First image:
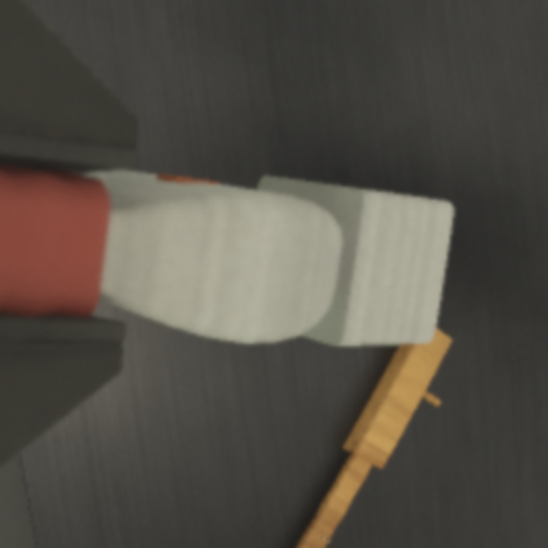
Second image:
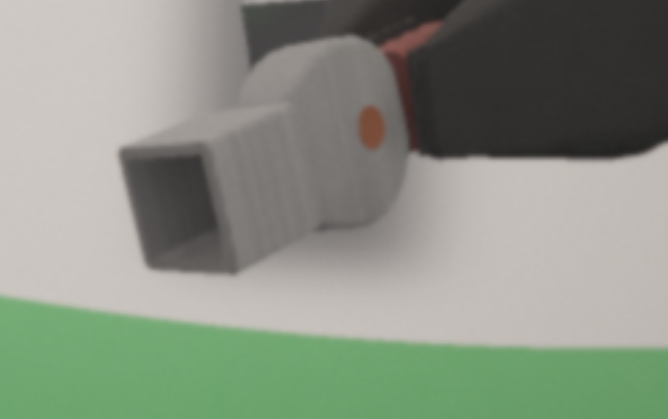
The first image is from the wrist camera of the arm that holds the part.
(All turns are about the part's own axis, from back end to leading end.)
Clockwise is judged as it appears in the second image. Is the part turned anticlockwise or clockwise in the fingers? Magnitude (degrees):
Anticlockwise, 6°

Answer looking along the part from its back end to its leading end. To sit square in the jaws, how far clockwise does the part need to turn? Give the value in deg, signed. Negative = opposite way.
-6

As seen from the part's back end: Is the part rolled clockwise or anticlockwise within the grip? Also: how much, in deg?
Clockwise, 6°
